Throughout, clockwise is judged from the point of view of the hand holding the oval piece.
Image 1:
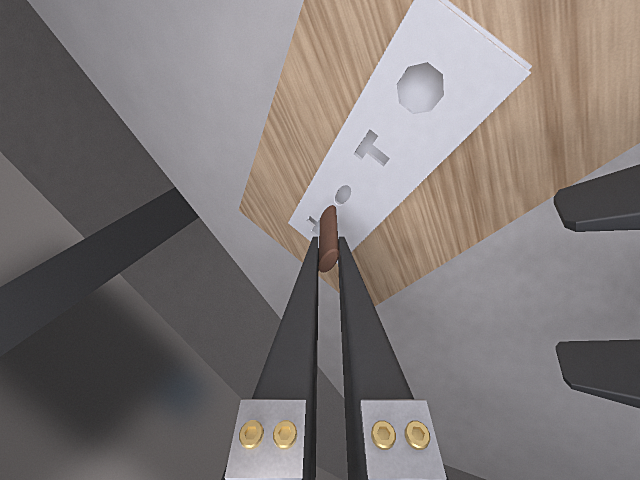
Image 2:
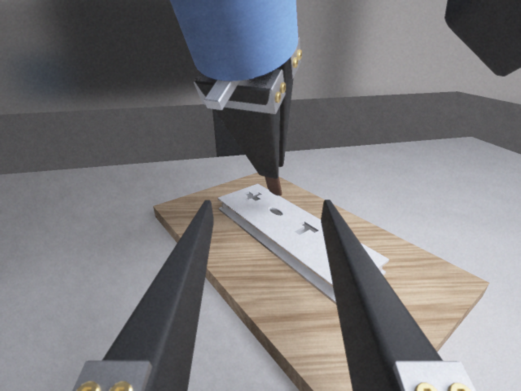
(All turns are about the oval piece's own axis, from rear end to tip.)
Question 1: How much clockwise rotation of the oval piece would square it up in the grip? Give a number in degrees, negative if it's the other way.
-24
